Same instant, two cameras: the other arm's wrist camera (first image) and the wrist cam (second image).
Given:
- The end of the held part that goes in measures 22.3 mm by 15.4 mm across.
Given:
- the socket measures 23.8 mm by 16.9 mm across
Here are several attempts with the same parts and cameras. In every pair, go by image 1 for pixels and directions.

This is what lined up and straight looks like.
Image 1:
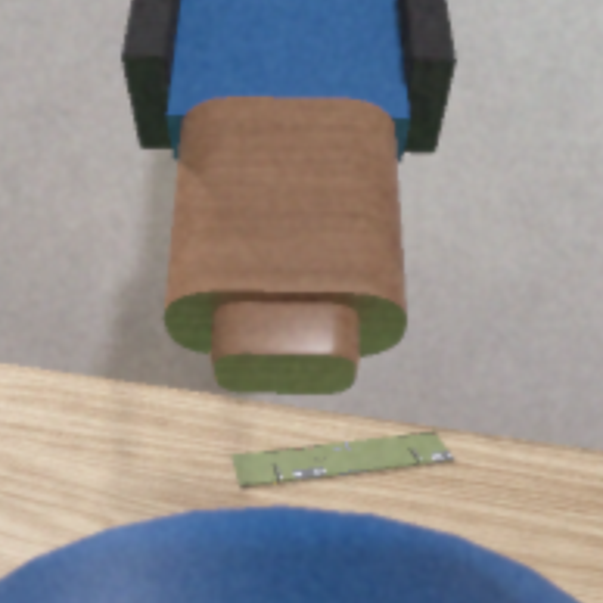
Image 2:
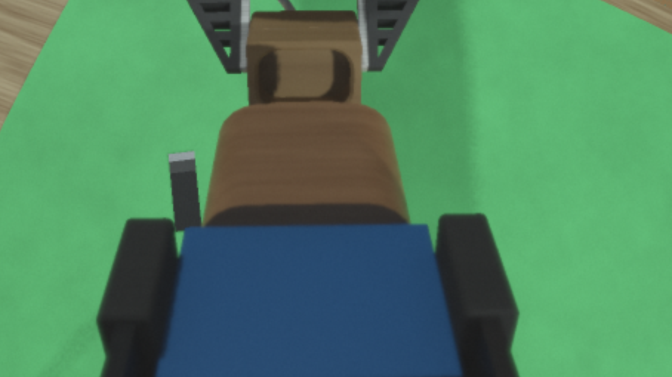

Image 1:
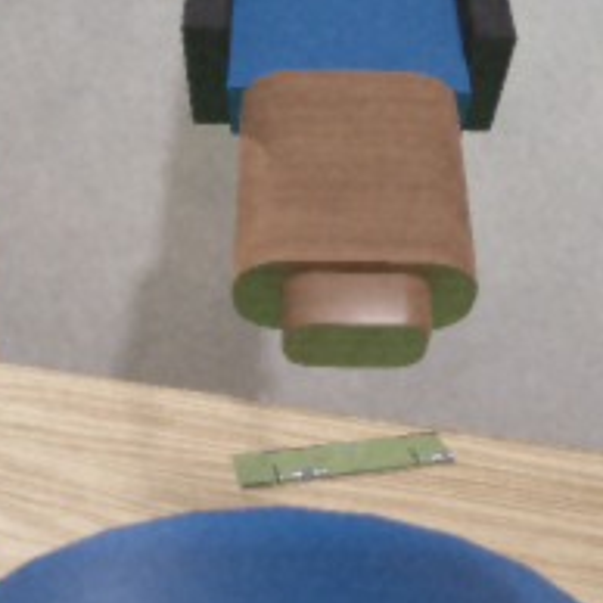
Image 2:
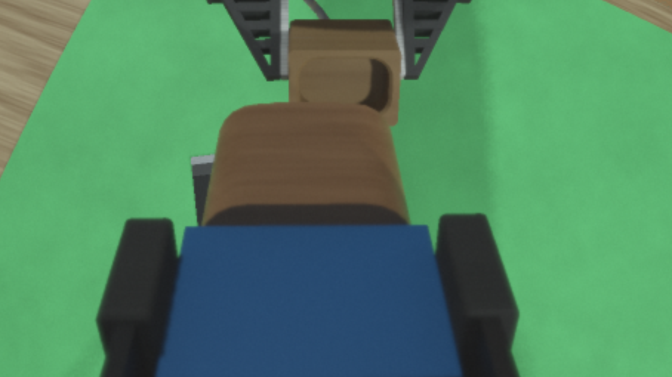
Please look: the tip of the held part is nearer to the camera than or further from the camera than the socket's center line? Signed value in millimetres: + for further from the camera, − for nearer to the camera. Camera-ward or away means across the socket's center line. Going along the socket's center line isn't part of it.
-3.3
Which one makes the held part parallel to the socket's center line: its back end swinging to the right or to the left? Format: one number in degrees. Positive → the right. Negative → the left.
0
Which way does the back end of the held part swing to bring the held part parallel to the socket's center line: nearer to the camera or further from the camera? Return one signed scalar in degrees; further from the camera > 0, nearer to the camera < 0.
0
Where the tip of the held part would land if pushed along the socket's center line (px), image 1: [358, 543]
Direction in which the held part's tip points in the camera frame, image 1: [-0.03, 0.92, -0.40]
